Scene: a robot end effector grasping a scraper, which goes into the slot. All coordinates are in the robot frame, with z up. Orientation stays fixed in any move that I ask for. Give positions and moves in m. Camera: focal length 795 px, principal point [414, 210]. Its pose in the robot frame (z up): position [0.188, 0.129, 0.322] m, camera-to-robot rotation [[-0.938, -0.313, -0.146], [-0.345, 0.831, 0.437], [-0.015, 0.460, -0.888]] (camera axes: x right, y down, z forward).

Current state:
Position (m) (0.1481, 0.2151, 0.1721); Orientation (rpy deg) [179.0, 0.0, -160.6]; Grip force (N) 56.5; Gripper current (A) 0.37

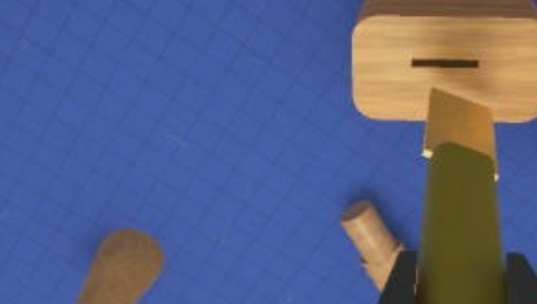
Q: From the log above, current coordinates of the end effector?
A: (0.1481, 0.2151, 0.1721)

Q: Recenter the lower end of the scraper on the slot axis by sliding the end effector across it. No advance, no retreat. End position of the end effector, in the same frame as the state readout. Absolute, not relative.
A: (0.1568, 0.2076, 0.1721)
